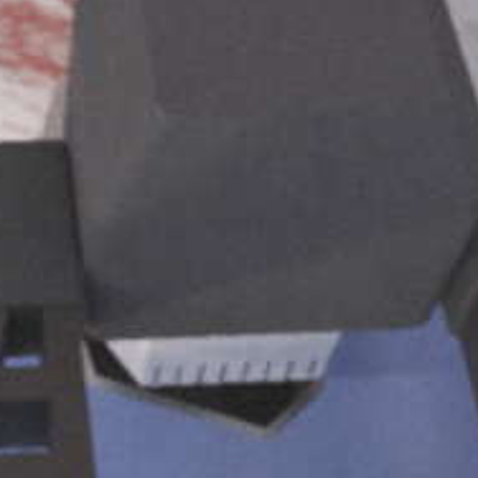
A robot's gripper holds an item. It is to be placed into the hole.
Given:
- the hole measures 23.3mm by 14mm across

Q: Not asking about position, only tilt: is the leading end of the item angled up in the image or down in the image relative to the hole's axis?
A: down
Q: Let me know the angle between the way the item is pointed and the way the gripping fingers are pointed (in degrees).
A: 90 degrees
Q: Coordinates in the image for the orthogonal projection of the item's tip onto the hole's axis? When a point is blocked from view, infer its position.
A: (203, 317)
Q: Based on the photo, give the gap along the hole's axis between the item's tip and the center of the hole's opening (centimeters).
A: 0.4 cm
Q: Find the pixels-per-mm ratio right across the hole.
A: 10.5
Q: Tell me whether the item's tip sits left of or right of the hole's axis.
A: right
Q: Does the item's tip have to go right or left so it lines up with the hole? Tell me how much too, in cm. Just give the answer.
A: left, 0.1 cm
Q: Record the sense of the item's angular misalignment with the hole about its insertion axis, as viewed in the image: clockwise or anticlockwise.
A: anticlockwise
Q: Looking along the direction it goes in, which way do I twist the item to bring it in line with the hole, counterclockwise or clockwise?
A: Twist it 19° clockwise.
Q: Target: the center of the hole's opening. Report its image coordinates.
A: (195, 331)
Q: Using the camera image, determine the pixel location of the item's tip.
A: (219, 313)
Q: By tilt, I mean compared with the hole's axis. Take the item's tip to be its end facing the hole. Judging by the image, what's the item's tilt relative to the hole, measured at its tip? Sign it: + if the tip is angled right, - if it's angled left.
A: 4°
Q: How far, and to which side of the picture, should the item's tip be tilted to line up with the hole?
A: 4° to the left
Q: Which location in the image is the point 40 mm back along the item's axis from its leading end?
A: (284, 52)
